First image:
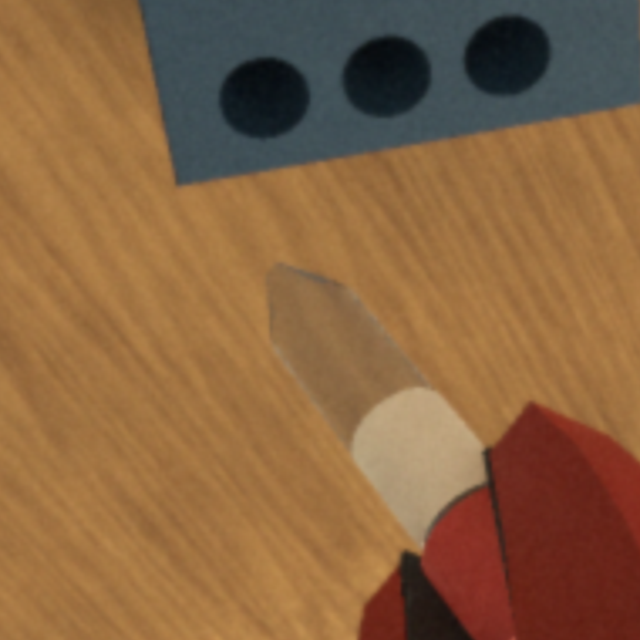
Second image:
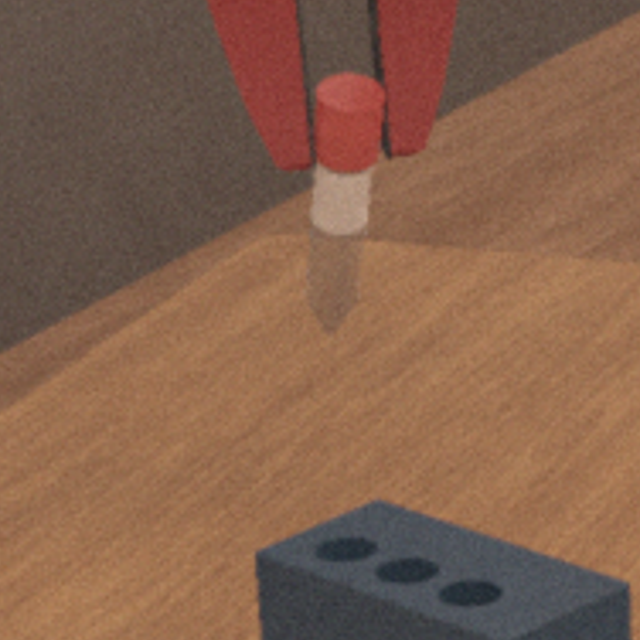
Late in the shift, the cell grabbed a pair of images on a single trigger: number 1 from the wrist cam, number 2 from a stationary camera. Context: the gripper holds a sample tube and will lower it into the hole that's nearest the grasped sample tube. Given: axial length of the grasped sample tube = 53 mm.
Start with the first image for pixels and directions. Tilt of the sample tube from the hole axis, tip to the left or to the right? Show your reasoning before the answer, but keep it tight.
Tip at (277,273)
30 mm back along its center line: (419,456)
If it were straight, that would be at (309,458)
The difference has a component of 110.0 px to the right
At about 11.23 px/mm, that's 110.0 / 11.23 = 9.8 mm
Its tail end leans asin(9.8 / 30) = 19° that way, so its tip points to the left
Final answer: Left
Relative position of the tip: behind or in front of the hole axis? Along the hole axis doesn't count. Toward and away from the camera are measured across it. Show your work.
The first image: tip at (277,273), hole at (264,98)
The second image: tip at (328,331), hole at (345,549)
Let g be the gap along the axis, d the offset away from the first image's camera, and s the offset to the right in the first image
s ≈ -2.2 mm
In the first image it looks 18.1 mm out along the axis: 0.45 g + 0.89 d + 0.01 s = 18.1
In the second image it looks 40.6 mm out along the axis: 0.92 g - 0.27 d - 0.29 s = 40.6
Solving: g = 43.0 mm, d = -1.4 mm
Final answer: In front
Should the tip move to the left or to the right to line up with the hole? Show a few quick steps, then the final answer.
Tip at (277,273), hole at (264,98)
Gap along the axis ≈ 43.1 mm
Pushed straight in, it lands at (246,91)
Its miss has a component of 16.8 px to the left
Scale that way ≈ 7.67 px/mm
Offset = 16.8 / 7.67 = 2.2 mm
Final answer: Right
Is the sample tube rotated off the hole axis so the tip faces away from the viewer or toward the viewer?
Toward
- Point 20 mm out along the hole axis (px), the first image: (278,173)
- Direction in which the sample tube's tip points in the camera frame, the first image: [-0.46, -0.47, 0.75]
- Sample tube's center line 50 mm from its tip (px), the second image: (349,109)
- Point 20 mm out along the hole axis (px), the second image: (339,451)
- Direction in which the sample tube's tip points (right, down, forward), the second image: [-0.01, 0.74, 0.68]
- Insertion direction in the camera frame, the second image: [0.10, 0.92, 0.39]
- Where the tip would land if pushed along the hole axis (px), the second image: (343,544)
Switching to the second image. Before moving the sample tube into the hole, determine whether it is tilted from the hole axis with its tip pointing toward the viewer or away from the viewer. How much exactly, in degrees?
Away, 19°
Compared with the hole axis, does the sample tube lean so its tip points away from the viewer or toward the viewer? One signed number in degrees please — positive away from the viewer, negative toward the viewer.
19
